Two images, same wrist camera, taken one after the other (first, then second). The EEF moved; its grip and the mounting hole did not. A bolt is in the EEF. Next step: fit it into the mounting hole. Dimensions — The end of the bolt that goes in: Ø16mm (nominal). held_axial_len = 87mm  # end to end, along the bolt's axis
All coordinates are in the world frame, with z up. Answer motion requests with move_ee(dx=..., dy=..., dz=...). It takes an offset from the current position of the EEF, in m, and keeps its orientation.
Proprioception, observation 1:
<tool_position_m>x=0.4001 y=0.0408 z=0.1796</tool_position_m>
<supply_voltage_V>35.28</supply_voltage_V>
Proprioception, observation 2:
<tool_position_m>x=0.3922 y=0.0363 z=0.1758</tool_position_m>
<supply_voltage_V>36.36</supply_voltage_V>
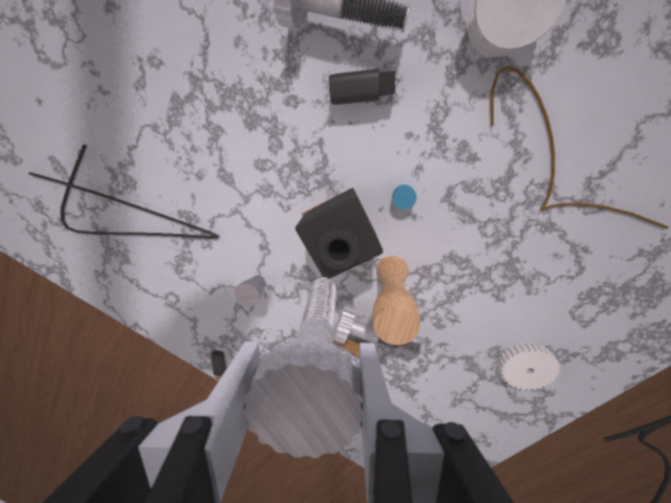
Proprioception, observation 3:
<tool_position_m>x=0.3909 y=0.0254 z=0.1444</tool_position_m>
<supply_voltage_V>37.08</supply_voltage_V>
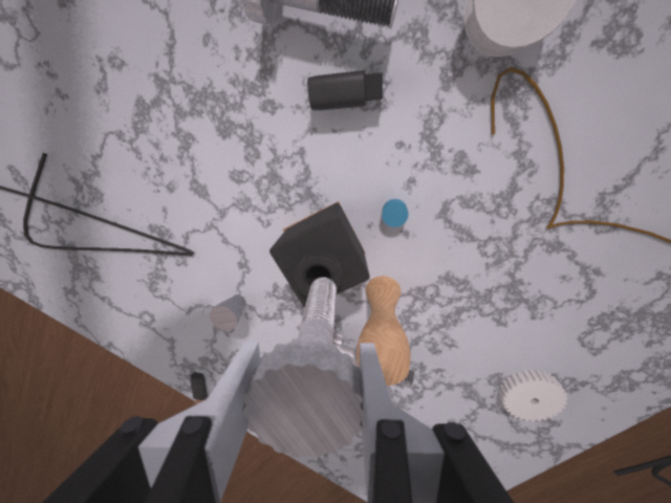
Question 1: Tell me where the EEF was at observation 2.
x=0.3922 y=0.0363 z=0.1758

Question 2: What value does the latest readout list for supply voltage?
37.08 V

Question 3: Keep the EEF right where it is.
move_ee(dx=0.0000, dy=0.0000, dz=0.0000)
